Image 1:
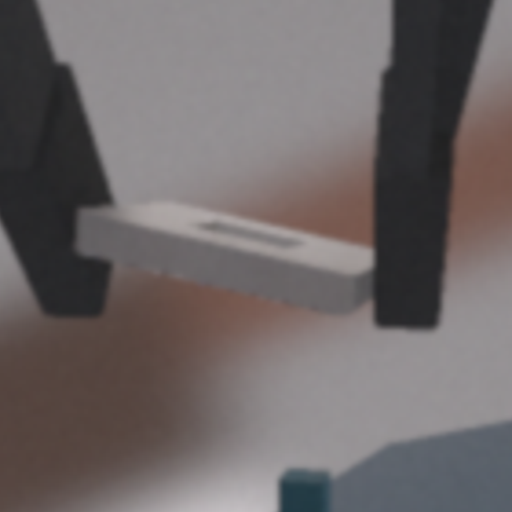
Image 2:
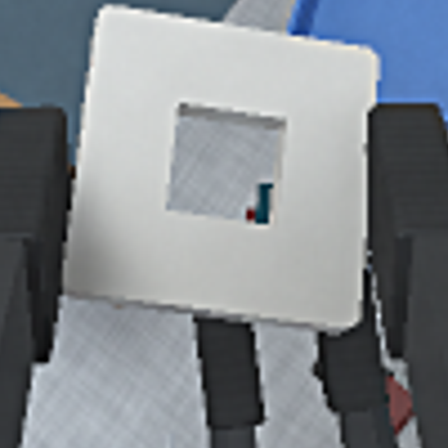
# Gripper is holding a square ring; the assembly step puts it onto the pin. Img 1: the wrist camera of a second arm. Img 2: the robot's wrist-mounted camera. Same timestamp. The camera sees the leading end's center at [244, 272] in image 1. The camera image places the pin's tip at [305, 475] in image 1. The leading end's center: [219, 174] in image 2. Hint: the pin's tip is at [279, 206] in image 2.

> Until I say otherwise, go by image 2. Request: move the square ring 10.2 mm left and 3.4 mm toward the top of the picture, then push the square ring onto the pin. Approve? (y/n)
No. That move goes the wrong way. Tilt the square ring's rear end 10.5° left, pivoting on its leading end. Move the square ring 10.2 mm right and 3.4 mm toward the top of the picture. Then push it straight on.
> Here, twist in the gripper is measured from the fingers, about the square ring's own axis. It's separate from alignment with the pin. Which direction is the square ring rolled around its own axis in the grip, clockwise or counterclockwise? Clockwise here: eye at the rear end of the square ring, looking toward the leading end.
Clockwise
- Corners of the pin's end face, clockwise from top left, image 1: [287, 467], [331, 470], [323, 483], [277, 479]
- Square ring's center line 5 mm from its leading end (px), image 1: [249, 240]
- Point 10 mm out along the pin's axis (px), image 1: [306, 418]
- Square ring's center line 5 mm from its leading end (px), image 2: [226, 165]
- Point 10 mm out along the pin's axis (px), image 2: [282, 192]
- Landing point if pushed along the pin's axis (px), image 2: [220, 226]
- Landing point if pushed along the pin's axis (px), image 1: [243, 477]
